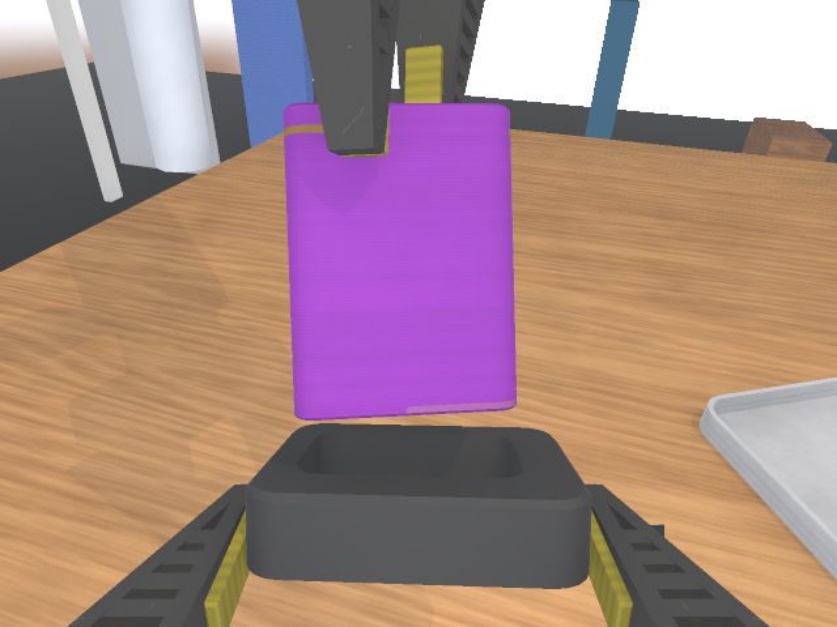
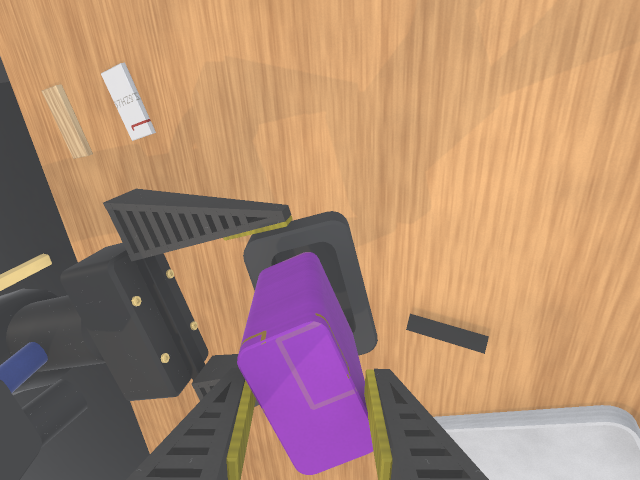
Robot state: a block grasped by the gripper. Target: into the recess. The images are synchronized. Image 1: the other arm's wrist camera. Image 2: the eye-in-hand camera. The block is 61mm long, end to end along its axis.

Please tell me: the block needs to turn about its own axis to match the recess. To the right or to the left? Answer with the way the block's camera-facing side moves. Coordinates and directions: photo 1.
left
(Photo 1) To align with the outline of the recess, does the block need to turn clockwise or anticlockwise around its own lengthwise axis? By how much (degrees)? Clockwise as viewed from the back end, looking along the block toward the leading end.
clockwise, 8.1 degrees
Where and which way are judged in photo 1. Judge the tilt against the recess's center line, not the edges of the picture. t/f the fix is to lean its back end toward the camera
true
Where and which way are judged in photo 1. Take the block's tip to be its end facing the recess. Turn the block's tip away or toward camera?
away
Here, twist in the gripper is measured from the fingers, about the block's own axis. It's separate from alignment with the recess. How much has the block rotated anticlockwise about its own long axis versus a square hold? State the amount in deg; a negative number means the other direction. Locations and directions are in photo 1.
24.3
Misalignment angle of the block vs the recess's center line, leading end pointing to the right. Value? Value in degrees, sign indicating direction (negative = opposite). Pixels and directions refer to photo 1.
2.3
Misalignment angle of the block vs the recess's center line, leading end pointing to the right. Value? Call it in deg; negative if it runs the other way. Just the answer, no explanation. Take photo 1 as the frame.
2.3
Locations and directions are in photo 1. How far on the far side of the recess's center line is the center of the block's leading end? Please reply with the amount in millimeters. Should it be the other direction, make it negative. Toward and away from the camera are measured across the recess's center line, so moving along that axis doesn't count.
-2.8
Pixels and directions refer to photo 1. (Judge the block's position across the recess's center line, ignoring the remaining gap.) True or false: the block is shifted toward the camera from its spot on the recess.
True
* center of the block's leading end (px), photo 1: [404, 403]
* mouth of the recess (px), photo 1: [411, 452]
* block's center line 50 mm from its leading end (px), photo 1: [397, 174]
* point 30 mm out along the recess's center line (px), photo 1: [412, 320]
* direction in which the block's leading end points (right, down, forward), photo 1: [0.03, 1.00, 0.03]
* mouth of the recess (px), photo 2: [314, 296]
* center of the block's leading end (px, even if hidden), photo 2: [307, 308]
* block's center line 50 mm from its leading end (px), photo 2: [310, 380]
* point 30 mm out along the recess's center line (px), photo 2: [314, 332]
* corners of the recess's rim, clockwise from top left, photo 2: [267, 255], [332, 238], [358, 334], [298, 348]
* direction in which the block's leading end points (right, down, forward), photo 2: [-0.05, -0.27, 0.96]
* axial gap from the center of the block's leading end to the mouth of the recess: 11.9 mm
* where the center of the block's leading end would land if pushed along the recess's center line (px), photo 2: [307, 295]
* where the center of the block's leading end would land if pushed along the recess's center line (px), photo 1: [404, 456]
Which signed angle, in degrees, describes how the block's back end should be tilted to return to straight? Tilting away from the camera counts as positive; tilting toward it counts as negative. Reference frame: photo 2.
+3.2°
